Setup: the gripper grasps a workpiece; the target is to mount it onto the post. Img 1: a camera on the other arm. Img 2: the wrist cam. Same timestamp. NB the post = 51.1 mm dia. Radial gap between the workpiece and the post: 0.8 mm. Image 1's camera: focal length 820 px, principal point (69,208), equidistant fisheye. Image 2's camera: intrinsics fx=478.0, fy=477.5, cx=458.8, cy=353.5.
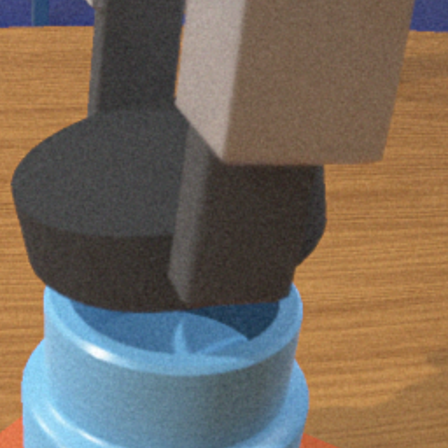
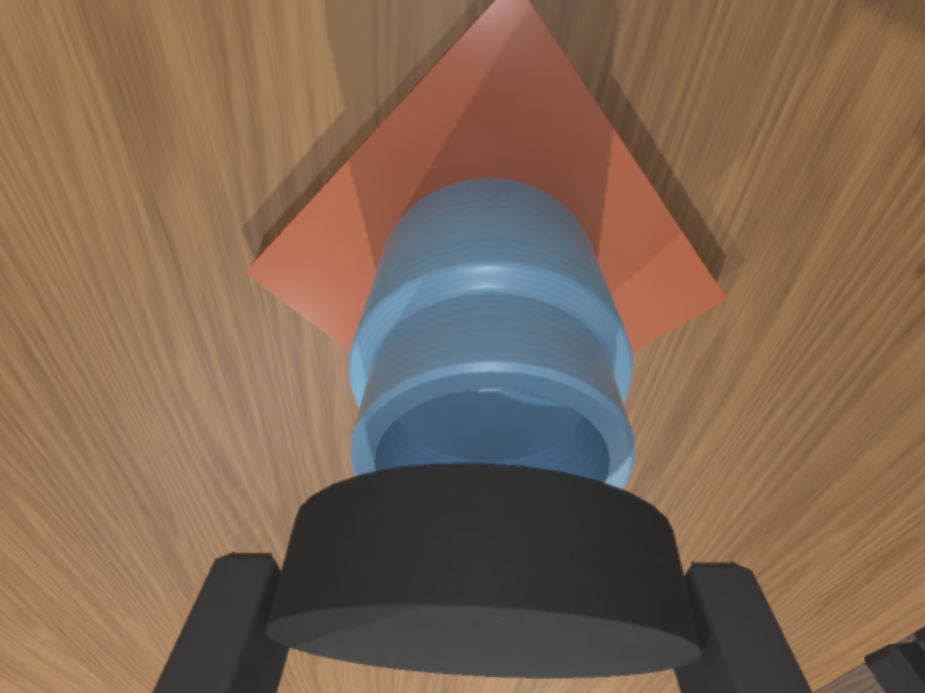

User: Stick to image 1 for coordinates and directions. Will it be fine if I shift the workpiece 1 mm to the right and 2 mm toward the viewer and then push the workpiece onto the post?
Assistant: Not yet. Tilt the workpiece's back end 11 degrees to the right and 3 degrees away from the viewer, pivoting on its leading end. Then make that move, and slide it straight on.
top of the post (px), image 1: (174,290)
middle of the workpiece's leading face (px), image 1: (175,224)
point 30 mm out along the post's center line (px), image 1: (185,148)
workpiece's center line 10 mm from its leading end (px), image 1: (168,177)
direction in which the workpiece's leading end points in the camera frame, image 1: [0.19, 0.87, 0.46]
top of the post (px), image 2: (490,473)
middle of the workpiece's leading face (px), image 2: (480,544)
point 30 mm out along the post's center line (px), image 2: (495,661)
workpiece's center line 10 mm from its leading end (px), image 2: (478,615)
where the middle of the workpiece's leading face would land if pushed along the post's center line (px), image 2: (480,473)
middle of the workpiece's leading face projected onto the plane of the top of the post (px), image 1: (171,285)
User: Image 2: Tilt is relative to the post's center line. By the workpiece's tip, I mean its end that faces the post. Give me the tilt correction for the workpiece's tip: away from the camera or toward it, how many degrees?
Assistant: Away from the camera, 11°
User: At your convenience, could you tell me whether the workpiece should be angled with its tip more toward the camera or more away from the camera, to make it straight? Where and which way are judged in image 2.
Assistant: Away
